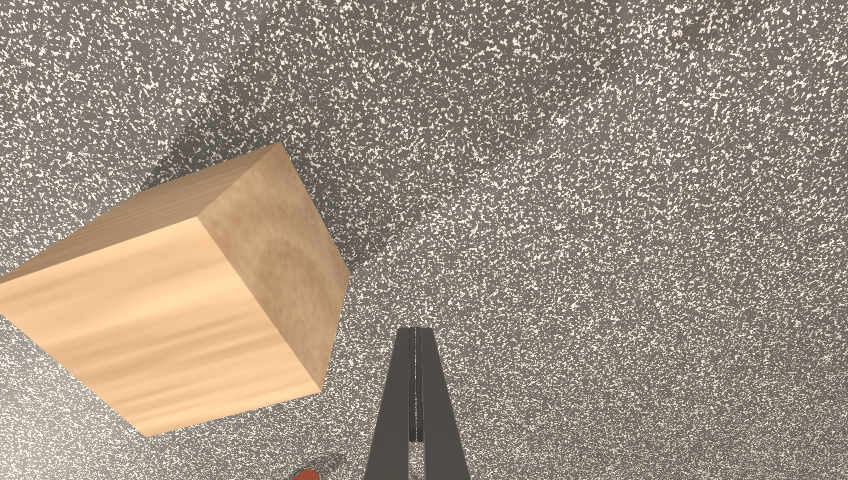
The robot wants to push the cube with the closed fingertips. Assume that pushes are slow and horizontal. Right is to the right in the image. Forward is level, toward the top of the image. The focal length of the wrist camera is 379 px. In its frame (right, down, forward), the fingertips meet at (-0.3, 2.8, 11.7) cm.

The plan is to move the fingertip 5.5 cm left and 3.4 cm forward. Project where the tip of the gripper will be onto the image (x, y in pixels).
(201, 239)

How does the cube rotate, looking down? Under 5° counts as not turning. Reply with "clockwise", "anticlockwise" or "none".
anticlockwise

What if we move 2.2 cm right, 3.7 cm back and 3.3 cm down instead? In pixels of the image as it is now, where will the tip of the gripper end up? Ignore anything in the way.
(466, 340)
